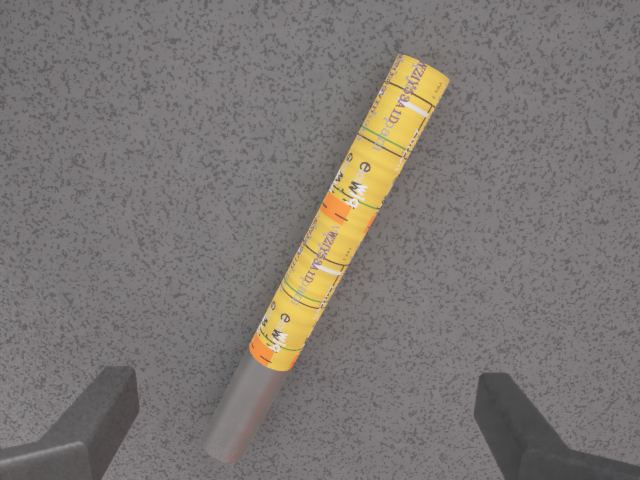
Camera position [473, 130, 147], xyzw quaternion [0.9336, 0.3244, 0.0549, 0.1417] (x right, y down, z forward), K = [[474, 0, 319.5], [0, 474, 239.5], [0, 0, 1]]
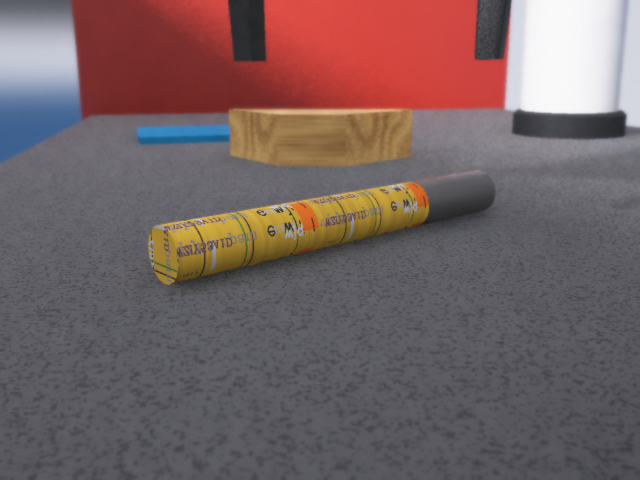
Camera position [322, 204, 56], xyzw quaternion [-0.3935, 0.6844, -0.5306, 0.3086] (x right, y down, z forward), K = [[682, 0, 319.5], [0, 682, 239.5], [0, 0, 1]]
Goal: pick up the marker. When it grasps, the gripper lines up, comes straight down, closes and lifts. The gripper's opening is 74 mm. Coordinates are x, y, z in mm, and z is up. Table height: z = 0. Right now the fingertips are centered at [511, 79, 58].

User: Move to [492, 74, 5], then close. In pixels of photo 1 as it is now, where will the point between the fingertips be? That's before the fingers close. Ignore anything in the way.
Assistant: [250, 271]

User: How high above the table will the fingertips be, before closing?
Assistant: 5 mm

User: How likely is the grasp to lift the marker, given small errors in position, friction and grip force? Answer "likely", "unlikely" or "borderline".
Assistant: likely
